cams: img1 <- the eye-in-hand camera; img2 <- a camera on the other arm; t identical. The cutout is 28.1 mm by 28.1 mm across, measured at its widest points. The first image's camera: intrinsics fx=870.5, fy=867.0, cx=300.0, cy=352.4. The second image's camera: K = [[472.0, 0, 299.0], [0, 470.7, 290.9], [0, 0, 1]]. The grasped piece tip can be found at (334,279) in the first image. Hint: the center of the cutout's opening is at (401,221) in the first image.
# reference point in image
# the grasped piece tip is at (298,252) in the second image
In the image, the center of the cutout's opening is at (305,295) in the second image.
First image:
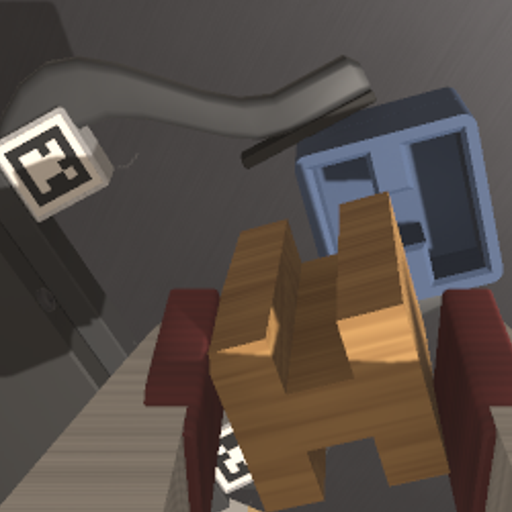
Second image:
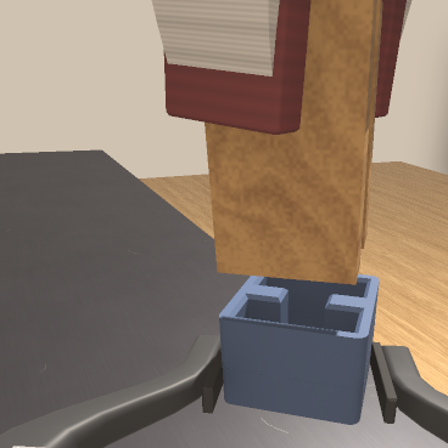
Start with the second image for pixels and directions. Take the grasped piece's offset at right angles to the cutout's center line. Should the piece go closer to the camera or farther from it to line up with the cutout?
Farther
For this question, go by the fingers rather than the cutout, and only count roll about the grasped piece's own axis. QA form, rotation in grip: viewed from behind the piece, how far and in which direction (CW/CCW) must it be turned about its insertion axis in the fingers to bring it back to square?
17° CW
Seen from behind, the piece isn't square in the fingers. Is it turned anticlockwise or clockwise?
anticlockwise
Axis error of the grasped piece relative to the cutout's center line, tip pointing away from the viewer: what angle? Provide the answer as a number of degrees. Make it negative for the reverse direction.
1
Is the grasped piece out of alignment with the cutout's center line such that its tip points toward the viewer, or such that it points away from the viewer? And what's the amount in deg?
away, 1 degree
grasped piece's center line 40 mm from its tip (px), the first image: (330,394)
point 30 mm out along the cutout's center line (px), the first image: (417,285)
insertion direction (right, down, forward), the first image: [0.02, -0.48, 0.88]
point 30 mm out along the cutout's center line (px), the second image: (309,176)
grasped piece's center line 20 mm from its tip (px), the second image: (299,154)
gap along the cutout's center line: 17 mm
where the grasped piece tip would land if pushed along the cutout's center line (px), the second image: (297,322)
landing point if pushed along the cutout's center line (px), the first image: (333,244)
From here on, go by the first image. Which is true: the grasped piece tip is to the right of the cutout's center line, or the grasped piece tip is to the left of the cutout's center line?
left
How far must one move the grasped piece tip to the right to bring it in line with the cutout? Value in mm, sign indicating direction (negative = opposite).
14
